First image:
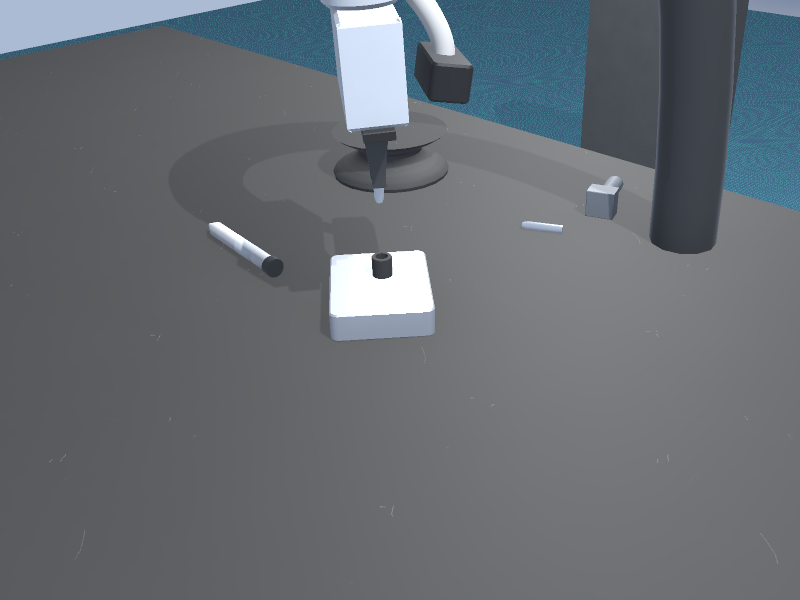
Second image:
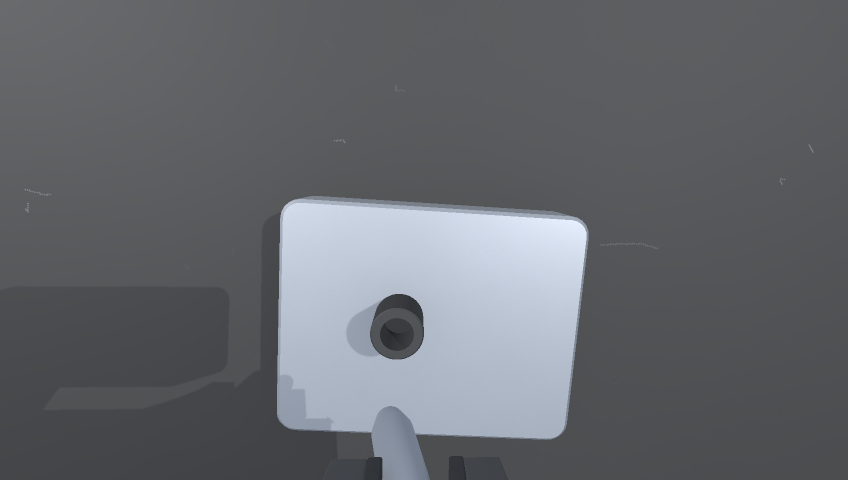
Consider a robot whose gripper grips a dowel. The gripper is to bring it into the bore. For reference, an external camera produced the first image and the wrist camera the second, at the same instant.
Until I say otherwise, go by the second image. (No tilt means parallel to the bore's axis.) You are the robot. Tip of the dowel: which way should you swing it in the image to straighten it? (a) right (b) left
a
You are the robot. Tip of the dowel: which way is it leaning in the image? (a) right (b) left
b
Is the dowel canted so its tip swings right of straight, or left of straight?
Left
